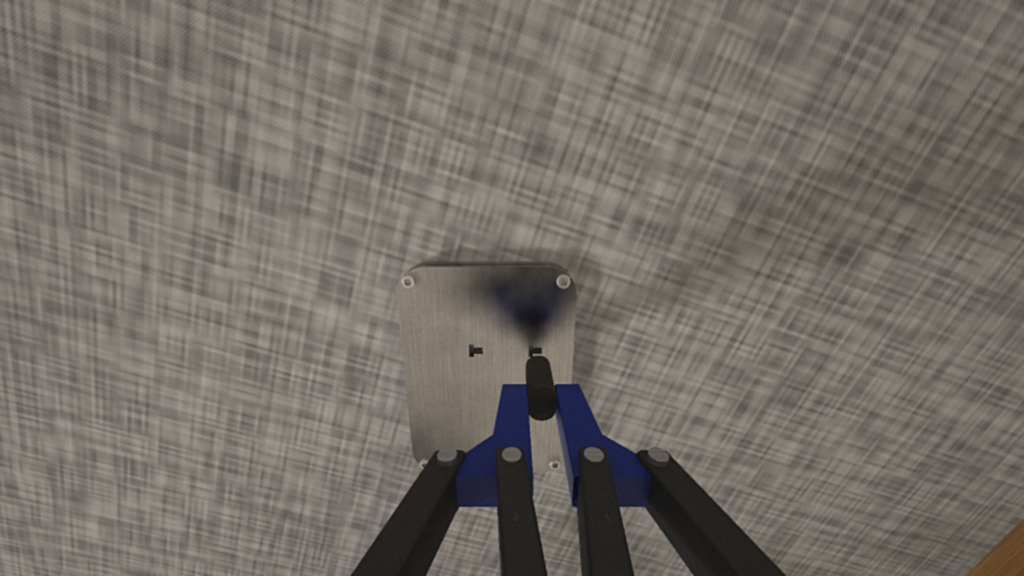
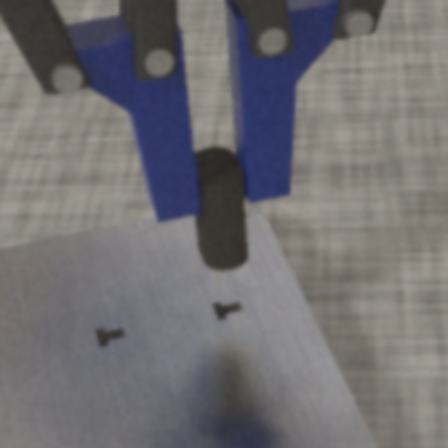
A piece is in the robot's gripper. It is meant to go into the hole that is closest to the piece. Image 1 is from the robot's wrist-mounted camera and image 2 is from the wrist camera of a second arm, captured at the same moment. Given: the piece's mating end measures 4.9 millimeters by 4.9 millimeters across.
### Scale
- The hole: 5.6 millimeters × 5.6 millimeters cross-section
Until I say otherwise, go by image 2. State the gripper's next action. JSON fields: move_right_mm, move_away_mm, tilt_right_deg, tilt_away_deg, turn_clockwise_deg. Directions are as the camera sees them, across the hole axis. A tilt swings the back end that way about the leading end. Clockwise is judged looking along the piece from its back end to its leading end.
{"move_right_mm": 0.0, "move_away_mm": 0.0, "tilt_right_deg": 0, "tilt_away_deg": 0, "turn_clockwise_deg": 0}
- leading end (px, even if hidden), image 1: [536, 363]
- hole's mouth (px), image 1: [535, 350]
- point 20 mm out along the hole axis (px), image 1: [538, 377]
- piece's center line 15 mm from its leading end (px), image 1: [539, 386]
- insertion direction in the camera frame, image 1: [0.00, -0.31, 0.95]
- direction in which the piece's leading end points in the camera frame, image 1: [0.00, -0.31, 0.95]
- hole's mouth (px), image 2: [228, 309]
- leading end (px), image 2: [224, 269]
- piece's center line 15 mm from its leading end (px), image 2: [219, 208]
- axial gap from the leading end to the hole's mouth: 10.4 mm
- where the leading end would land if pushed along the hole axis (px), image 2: [228, 309]
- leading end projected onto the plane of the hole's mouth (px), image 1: [535, 350]
